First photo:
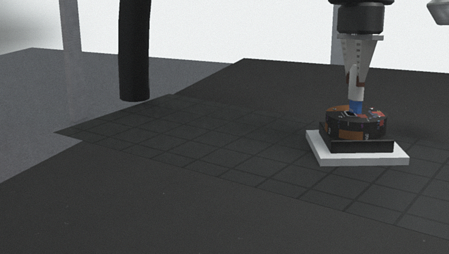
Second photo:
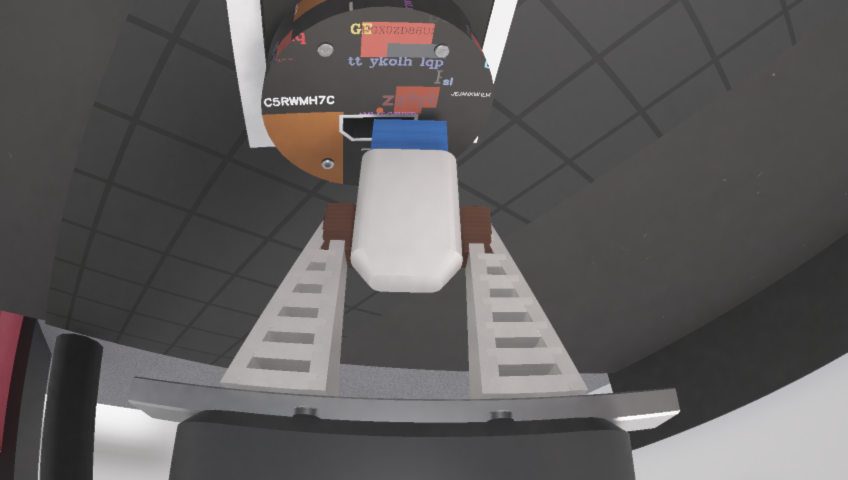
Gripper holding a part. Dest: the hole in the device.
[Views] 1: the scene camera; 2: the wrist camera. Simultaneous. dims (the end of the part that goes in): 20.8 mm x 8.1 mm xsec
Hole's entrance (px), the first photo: (350, 113)
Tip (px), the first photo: (354, 112)
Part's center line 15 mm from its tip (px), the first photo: (355, 99)
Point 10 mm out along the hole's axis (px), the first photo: (350, 105)
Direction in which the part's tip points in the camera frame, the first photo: [-0.03, 0.99, 0.17]
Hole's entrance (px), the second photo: (378, 127)
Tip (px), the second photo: (409, 130)
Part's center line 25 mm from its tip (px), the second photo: (408, 192)
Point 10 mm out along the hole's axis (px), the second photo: (380, 150)
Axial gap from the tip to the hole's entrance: 4 mm
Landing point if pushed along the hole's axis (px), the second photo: (408, 121)
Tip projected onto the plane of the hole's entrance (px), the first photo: (354, 115)
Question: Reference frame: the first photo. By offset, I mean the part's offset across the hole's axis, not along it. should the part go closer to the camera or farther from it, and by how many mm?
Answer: farther from the camera, 8 mm
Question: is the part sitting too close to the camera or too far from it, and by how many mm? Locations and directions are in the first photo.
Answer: too close to the camera, 8 mm
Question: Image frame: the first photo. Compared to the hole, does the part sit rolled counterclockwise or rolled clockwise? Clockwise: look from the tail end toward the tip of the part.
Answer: Counterclockwise
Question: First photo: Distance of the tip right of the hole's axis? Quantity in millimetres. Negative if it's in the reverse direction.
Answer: +5
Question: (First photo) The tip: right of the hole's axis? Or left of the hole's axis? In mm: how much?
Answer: 5 mm right
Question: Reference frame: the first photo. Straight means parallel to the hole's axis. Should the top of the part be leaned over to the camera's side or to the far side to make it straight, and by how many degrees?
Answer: To the camera's side, 9 degrees.
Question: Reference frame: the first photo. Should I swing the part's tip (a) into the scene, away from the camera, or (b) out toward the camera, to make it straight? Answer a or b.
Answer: a
